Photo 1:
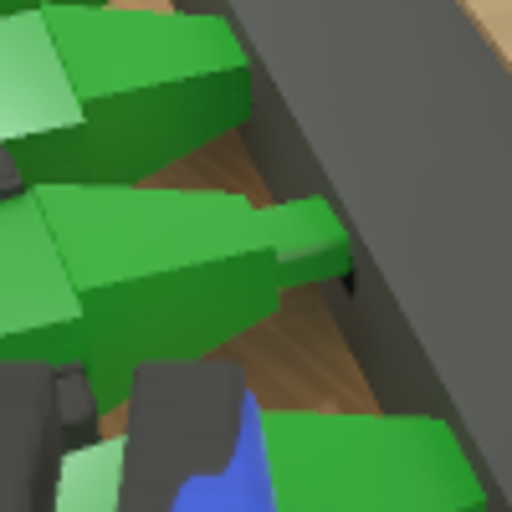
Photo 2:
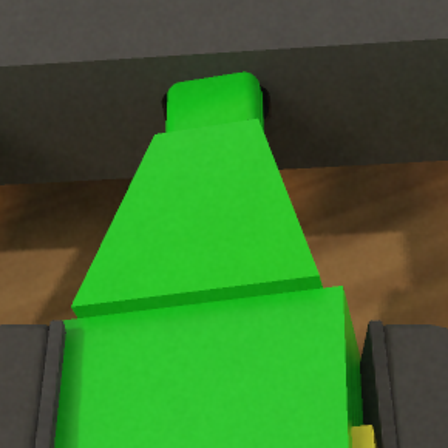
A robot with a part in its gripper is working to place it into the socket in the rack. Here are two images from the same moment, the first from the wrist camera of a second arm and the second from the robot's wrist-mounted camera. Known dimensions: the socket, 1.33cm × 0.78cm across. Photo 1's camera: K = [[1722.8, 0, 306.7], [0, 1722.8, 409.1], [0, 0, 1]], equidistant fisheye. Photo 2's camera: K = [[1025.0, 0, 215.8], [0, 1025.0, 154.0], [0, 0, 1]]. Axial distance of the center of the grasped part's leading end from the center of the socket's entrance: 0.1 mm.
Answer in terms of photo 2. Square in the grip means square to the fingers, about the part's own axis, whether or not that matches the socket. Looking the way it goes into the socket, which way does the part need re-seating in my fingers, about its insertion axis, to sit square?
Clockwise

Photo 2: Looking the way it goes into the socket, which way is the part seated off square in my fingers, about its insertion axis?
Counterclockwise
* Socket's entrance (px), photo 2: [216, 108]
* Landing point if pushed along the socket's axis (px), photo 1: [336, 233]
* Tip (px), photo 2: [215, 93]

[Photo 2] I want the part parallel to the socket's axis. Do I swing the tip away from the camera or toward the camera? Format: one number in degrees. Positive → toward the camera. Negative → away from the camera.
0

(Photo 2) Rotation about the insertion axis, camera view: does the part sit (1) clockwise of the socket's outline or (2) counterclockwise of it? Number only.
2

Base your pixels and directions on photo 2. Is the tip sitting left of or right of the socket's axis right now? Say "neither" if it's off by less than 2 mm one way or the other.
neither
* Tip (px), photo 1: [335, 233]
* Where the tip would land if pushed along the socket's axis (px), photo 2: [215, 92]
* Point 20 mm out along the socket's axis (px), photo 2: [216, 233]

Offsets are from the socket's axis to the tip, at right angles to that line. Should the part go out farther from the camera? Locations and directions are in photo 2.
Yes

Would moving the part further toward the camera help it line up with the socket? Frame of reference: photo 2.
No
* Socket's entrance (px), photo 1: [336, 249]
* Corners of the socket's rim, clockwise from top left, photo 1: [319, 195], [354, 261], [353, 304], [318, 239]
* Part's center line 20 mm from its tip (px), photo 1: [186, 269]
